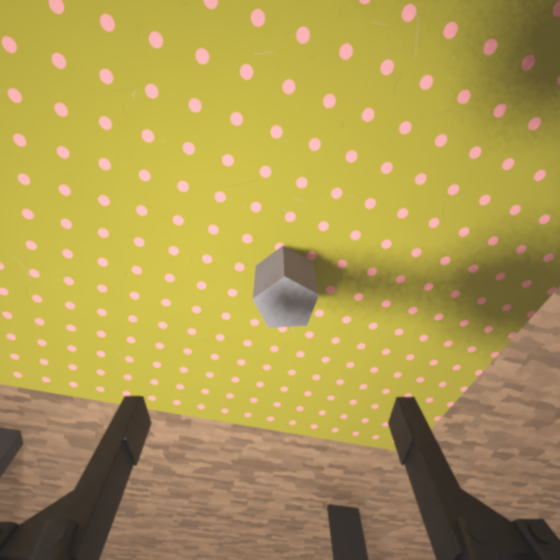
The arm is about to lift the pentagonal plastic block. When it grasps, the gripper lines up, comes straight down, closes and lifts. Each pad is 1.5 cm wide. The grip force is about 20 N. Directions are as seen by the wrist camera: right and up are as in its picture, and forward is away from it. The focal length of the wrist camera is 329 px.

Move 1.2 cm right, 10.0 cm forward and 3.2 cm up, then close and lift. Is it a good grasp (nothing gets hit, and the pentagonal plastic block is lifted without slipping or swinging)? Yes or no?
Yes

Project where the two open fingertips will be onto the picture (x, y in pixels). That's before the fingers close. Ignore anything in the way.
(228, 299) and (358, 301)

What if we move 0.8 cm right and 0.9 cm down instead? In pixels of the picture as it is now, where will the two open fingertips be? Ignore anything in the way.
(171, 435) and (414, 435)

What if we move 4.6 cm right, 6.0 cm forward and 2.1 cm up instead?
(280, 324) and (439, 326)

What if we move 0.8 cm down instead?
(148, 431) and (391, 431)

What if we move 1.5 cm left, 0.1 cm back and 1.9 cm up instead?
(103, 356) and (349, 357)

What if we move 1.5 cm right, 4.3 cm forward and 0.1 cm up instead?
(215, 372) and (392, 373)

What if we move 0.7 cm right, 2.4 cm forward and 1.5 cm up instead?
(189, 351) and (389, 352)

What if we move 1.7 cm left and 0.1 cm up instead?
(99, 405) and (344, 406)

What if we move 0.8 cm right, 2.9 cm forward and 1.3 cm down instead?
(193, 412) and (387, 412)
